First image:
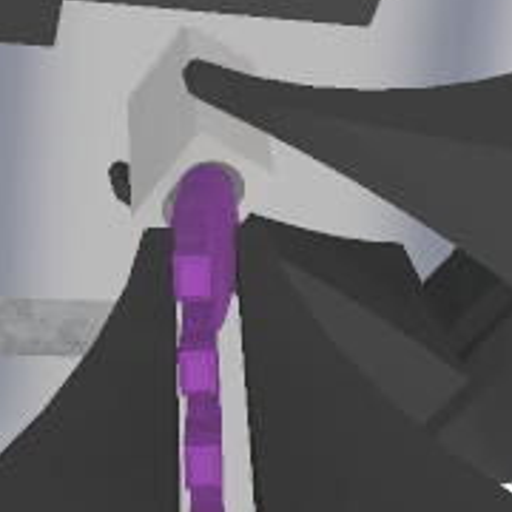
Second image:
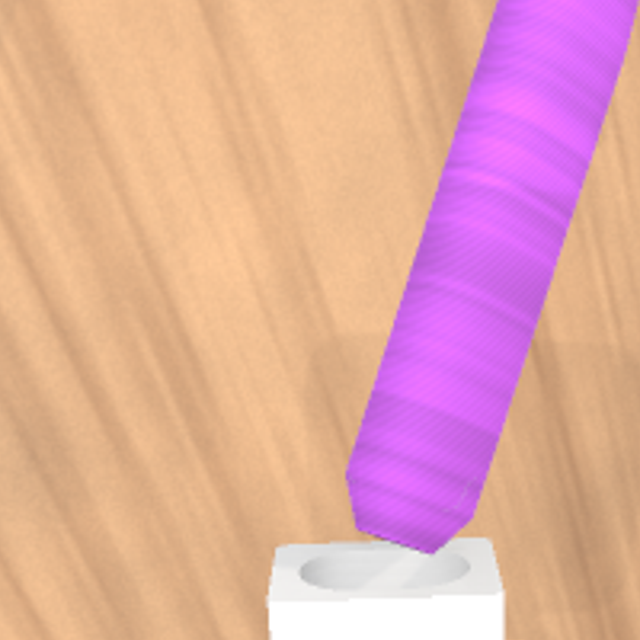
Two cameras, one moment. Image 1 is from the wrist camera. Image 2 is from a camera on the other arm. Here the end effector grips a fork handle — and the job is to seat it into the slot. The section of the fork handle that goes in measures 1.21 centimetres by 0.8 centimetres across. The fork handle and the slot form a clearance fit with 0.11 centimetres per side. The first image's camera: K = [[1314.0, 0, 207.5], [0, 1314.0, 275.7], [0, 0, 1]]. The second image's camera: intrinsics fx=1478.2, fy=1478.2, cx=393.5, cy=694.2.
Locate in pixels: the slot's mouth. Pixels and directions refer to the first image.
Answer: [203, 199]

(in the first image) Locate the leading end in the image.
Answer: [207, 203]

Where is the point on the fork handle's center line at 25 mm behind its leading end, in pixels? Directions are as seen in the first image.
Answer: [206, 221]

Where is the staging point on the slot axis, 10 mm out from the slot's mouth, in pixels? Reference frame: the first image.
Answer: [207, 237]

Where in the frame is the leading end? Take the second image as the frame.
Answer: [395, 542]

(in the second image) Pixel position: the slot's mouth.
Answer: [384, 568]

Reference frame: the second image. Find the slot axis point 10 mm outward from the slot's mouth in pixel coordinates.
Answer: [379, 451]

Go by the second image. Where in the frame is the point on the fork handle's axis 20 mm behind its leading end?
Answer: [471, 308]

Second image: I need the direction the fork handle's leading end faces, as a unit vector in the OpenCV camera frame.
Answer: [-0.31, 0.95, 0.07]

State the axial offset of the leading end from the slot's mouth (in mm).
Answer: 2.2

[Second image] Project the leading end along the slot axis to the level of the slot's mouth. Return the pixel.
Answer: [395, 567]

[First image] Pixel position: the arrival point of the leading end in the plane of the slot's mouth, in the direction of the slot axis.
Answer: [206, 195]

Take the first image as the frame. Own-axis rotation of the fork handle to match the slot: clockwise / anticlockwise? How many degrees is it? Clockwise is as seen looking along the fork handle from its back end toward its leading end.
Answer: 37.1° clockwise

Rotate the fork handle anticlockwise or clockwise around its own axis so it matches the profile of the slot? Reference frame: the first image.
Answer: clockwise

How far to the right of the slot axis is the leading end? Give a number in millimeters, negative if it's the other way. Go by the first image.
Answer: 0.6

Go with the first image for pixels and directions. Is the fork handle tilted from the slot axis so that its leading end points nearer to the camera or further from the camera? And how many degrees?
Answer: 27.9° further

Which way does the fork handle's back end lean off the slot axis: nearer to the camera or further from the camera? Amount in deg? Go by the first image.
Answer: 27.9° nearer

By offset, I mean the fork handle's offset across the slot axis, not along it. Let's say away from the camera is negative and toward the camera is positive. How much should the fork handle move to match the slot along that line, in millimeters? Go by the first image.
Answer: -0.8 mm

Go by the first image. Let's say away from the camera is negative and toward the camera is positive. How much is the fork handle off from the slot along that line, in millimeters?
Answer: +0.8 mm

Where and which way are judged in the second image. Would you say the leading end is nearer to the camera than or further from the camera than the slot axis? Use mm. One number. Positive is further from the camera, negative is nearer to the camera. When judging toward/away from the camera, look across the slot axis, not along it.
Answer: 0.1

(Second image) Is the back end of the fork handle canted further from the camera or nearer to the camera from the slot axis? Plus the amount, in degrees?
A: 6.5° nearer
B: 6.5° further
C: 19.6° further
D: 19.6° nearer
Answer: C

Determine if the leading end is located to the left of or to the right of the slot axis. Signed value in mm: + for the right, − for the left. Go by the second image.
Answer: 1.0

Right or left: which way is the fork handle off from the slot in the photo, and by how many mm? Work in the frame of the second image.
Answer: Right, 1.0 mm
